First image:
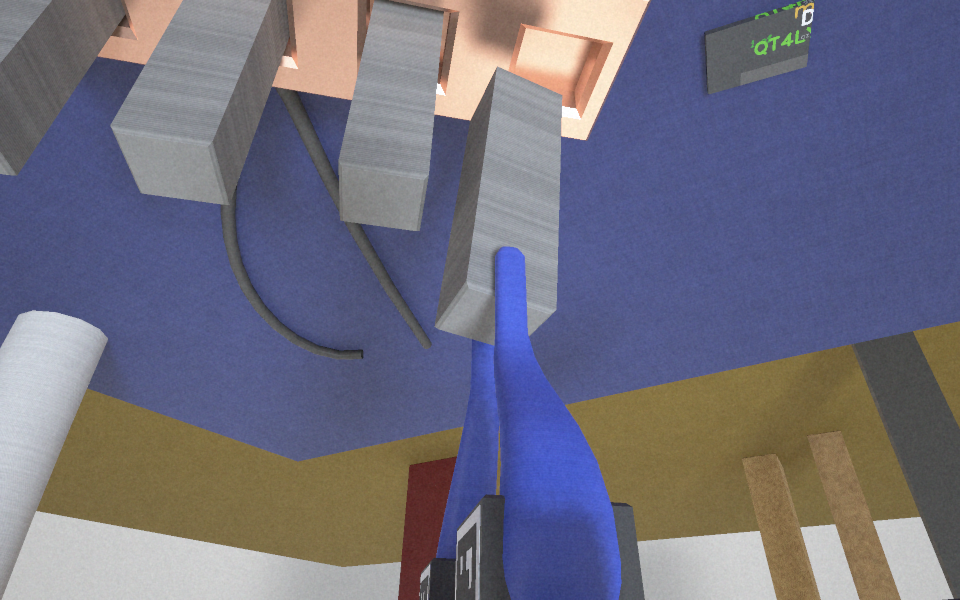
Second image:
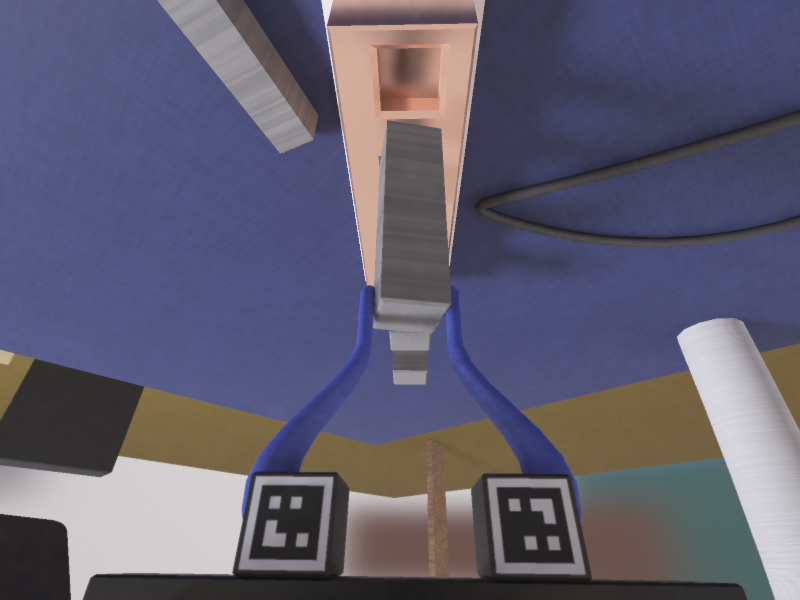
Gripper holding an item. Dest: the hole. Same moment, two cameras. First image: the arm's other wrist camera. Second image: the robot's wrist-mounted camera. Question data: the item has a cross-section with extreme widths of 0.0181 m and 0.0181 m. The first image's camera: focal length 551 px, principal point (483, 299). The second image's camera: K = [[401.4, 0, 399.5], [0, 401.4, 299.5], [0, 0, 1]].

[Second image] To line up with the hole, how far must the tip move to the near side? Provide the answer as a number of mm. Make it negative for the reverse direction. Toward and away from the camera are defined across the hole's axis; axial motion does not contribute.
+12
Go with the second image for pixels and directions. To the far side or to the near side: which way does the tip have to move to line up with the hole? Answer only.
Near side
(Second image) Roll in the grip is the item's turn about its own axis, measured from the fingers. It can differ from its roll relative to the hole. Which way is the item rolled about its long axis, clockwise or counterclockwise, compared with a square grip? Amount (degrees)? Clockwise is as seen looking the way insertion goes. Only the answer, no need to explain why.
Clockwise, 11.2 deg
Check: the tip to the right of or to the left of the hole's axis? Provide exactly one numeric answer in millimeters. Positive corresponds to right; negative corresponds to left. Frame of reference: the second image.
0
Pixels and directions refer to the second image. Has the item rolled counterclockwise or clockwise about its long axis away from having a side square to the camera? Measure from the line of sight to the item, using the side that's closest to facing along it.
Clockwise
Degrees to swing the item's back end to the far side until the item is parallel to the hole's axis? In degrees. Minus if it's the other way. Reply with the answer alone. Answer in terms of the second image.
-5.1
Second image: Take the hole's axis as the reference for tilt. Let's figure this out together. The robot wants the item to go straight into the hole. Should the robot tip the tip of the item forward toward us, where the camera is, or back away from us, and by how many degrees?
Back away from us, 5.1 degrees.
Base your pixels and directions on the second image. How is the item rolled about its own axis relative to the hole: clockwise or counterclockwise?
Clockwise
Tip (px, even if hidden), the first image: (514, 106)
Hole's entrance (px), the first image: (553, 75)
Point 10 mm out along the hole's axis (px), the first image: (555, 97)
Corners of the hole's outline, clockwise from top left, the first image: (526, 32), (603, 47), (576, 113), (507, 100)
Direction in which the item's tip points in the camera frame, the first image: [0.10, -0.82, 0.56]
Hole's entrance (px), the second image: (409, 84)
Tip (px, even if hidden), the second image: (409, 144)
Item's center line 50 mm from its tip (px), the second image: (409, 265)
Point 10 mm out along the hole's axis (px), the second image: (409, 100)
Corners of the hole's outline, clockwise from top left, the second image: (376, 51), (443, 50), (439, 113), (380, 114)
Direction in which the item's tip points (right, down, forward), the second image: [0.01, -0.88, 0.47]
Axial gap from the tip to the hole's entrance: 17 mm
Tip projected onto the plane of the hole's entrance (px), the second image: (409, 115)
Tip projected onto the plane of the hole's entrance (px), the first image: (513, 66)
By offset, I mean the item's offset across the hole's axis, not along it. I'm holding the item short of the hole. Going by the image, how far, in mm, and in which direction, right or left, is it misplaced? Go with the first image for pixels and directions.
11 mm, left
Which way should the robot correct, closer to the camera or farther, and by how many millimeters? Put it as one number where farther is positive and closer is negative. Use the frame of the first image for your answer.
+4 mm
